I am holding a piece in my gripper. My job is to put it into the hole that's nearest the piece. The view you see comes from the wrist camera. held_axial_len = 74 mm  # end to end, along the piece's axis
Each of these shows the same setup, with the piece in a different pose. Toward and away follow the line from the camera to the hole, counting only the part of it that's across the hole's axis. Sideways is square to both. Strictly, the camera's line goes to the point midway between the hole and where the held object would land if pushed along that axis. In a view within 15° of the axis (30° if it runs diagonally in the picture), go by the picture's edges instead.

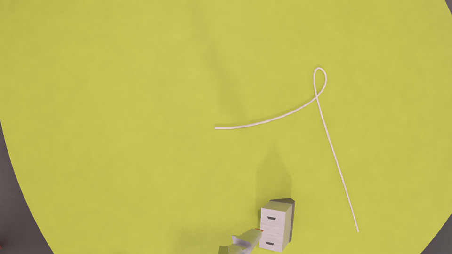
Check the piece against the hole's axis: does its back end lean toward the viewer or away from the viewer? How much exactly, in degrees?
0 degrees

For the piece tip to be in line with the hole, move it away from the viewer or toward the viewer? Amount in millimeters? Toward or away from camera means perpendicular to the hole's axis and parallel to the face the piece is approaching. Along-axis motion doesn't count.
0 mm

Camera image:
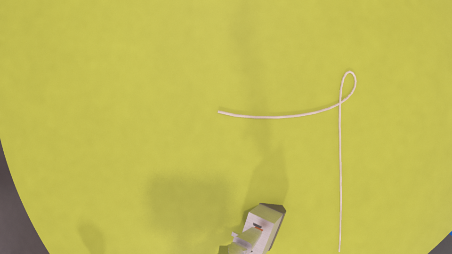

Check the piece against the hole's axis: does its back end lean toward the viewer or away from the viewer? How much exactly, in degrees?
0 degrees
